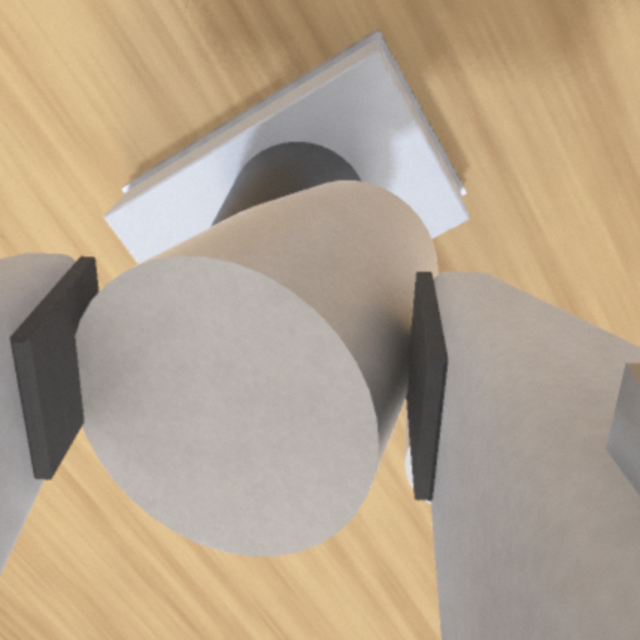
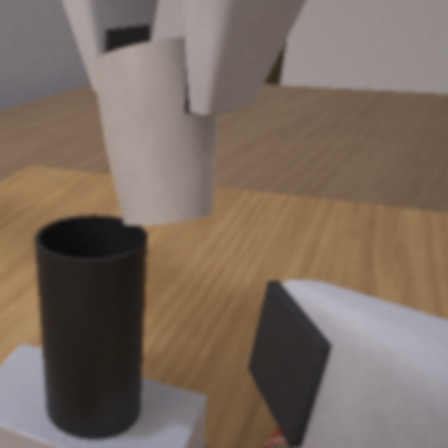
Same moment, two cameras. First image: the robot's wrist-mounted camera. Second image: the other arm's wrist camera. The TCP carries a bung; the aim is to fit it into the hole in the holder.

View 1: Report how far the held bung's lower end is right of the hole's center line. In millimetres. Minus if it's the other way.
10.6

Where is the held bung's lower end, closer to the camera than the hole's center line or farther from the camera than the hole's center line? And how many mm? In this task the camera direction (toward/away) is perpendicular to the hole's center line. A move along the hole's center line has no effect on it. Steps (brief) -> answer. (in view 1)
View 1: leading end at (353, 264), hole at (266, 342)
View 2: leading end at (167, 217), hole at (90, 235)
Let g be the gap along the axis, d the offset away from view 1's camera, and s the offset to the right in view 1
s ≈ 10.6 mm
In view 1 it looks -13.2 mm out along the axis: 0.5 g + 0.86 d - 0.08 s = -13.2
In view 2 it looks 4.5 mm out along the axis: 0.91 g - 0.17 d - 0.37 s = 4.5
Solving: g = 5.9 mm, d = -17.8 mm
Answer: 17.8 mm closer

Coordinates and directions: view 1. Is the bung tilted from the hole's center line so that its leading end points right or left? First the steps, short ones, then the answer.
Leading end at (353, 264)
30 mm back along its center line: (266, 359)
If it were straight, that would be at (348, 382)
The difference has a component of 83.8 px left
At about 9.89 px/mm, that's 83.8 / 9.89 = 8.5 mm
Its rear end leans asin(8.5 / 30) = 16° that way, so its leading end points right
Answer: Right
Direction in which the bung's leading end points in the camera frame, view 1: [0.33, -0.35, 0.88]
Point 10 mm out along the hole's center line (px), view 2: (90, 201)
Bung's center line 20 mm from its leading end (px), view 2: (160, 140)
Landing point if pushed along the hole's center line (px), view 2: (166, 237)
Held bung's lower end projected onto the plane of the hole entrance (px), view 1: (353, 248)
